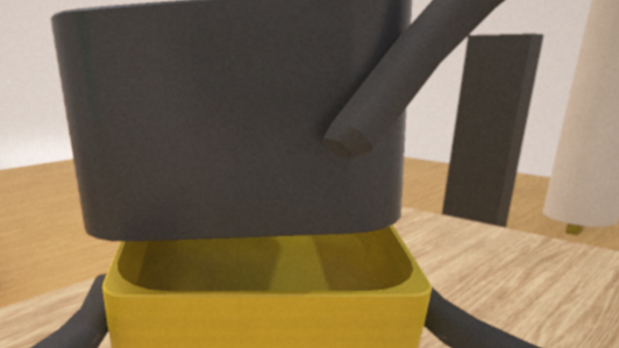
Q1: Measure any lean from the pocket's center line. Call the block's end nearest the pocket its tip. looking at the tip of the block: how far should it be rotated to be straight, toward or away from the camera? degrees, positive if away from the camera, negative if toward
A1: +9°
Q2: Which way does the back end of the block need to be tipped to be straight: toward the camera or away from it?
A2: The back end needs to be tipped toward the camera.
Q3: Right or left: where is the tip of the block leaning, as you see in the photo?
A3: right
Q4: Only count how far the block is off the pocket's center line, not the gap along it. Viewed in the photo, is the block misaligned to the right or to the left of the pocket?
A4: Left
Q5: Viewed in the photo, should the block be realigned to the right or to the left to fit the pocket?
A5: Right
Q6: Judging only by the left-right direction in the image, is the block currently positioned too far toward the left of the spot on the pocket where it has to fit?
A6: Yes
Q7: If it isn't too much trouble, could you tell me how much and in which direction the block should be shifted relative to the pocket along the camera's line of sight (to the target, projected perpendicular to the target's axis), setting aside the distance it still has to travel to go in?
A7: 4 mm away from the camera
